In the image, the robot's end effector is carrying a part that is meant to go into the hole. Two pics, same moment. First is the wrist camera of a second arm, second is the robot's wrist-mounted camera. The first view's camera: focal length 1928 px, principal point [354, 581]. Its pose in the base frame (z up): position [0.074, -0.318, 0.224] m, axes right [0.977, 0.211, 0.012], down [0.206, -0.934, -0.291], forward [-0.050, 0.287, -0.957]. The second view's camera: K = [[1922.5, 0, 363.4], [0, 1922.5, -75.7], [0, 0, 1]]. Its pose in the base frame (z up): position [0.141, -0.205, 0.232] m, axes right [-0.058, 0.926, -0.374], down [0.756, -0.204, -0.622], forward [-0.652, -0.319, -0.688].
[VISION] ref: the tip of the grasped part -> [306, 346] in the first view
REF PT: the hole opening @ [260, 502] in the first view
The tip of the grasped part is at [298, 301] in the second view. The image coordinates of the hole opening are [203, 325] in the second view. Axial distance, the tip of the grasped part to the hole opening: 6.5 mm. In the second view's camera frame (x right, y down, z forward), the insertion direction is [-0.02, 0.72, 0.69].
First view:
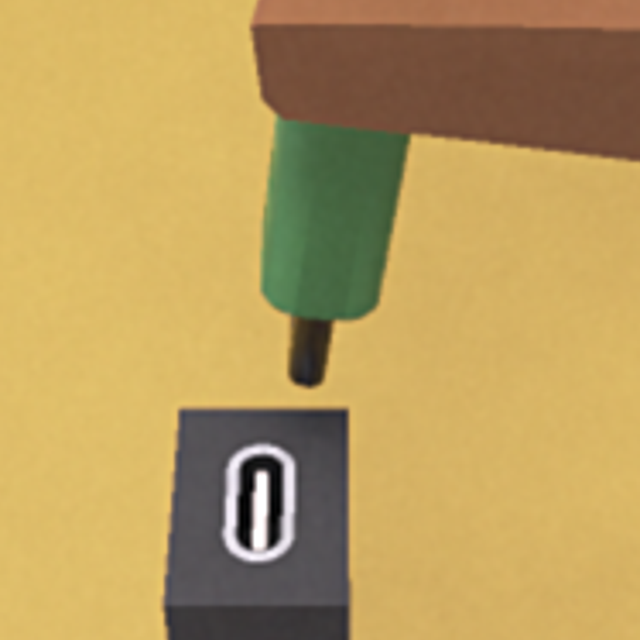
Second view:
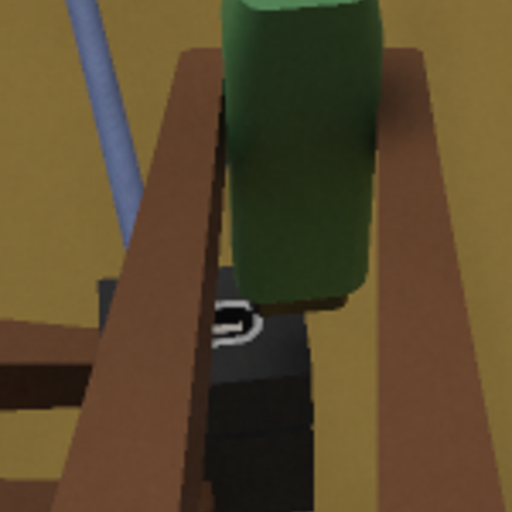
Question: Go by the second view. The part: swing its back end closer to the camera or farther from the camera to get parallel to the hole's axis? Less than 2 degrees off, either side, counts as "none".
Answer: farther
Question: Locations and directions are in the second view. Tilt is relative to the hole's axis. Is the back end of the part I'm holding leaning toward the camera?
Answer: Yes.
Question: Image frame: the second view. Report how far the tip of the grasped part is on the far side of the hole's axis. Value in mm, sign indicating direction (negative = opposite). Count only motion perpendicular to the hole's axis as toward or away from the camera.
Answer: -3
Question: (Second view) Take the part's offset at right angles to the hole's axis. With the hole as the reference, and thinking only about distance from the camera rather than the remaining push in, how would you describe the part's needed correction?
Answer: Further from the camera
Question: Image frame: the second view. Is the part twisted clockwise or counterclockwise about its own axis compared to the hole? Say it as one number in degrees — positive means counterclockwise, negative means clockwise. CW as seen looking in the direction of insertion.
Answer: 0
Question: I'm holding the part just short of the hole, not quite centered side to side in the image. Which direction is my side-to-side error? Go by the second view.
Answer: Rightward.
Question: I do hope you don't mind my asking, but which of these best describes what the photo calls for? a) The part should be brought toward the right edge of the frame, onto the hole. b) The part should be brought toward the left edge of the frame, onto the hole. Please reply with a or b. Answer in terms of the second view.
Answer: b
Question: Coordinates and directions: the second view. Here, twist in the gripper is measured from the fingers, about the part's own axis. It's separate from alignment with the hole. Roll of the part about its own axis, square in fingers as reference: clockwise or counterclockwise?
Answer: counterclockwise
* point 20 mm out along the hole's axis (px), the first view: [247, 269]
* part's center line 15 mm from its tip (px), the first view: [335, 164]
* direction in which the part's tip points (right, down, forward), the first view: [-0.13, 0.64, 0.76]
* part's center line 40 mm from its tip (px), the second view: [302, 19]
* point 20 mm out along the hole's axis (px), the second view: [192, 178]
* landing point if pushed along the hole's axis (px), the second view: [299, 345]
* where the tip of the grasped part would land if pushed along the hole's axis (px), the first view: [308, 416]
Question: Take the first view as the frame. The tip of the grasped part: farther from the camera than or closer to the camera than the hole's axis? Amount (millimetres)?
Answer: farther, 8 mm
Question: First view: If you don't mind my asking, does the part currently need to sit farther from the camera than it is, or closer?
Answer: closer
